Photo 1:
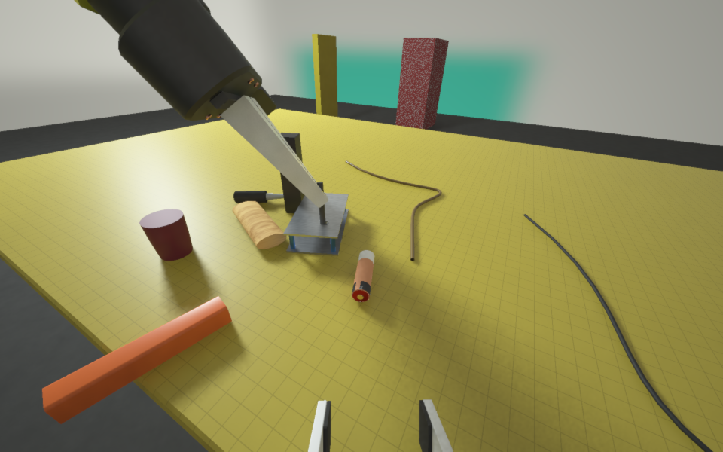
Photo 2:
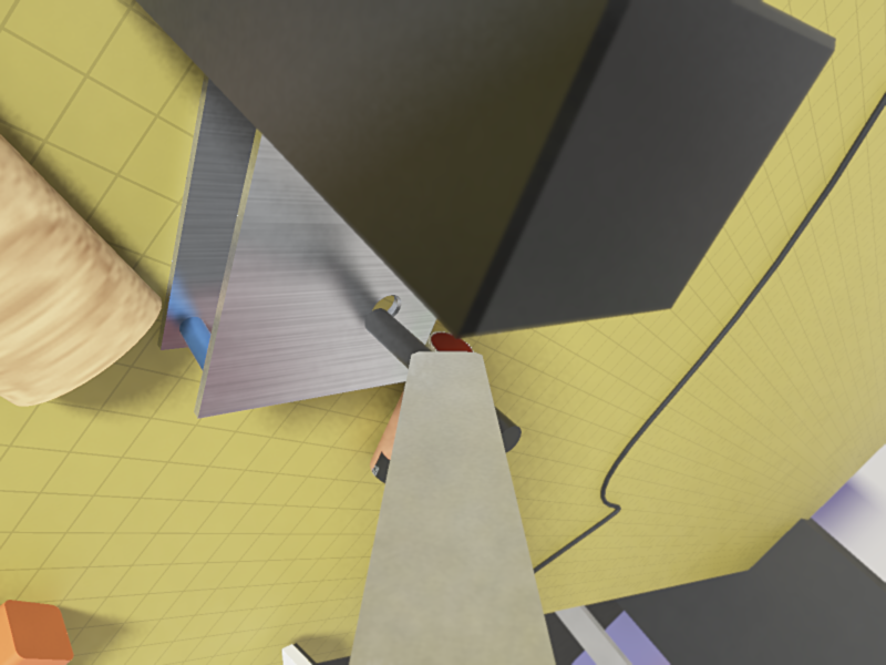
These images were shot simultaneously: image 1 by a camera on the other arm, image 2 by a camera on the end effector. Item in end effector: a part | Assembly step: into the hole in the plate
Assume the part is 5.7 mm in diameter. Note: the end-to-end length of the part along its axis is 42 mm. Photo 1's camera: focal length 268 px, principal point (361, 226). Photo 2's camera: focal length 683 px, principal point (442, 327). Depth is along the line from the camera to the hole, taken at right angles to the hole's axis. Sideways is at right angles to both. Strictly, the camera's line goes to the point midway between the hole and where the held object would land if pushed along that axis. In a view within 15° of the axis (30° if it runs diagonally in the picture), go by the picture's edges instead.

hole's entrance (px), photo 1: (325, 223)
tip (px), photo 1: (323, 223)
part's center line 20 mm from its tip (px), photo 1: (321, 204)
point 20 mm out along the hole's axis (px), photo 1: (324, 205)
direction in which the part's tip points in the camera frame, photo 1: [0.01, 0.92, 0.40]
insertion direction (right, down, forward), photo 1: [-0.03, 0.84, 0.54]
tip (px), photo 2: (376, 320)
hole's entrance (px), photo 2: (386, 309)
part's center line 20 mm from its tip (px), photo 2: (432, 371)
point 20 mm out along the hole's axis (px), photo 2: (441, 371)
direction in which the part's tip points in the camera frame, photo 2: [-0.58, -0.48, 0.66]
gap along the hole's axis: 0.6 mm
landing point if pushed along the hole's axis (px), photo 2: (375, 318)
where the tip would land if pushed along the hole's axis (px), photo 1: (323, 224)
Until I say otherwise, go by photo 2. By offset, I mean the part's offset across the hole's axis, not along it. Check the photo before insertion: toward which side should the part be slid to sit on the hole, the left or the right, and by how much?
The right, 3.0 mm
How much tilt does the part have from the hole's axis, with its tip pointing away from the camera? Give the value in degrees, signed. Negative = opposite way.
8
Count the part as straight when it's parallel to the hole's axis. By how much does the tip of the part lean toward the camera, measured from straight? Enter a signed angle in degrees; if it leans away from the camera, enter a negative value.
-8°
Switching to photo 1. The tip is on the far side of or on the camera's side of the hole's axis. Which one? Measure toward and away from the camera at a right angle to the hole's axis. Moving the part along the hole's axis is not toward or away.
camera's side
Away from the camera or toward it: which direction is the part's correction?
Away from the camera.
